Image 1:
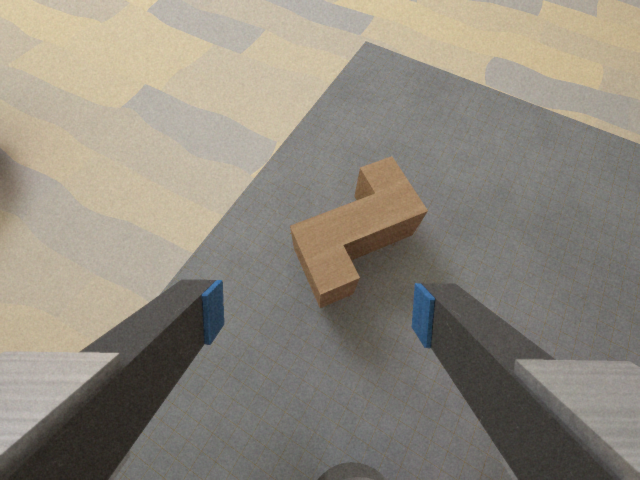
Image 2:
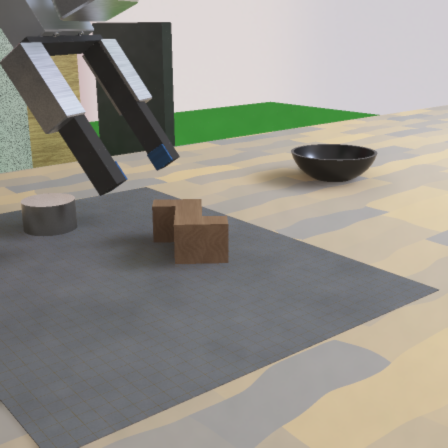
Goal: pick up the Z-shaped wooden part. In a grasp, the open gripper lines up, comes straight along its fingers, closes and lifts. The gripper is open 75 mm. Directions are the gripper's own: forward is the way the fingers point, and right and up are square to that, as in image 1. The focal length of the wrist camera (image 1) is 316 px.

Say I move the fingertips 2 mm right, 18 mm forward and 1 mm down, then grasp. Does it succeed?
No.

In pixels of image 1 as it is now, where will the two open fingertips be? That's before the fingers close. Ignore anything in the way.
(240, 289) and (405, 291)
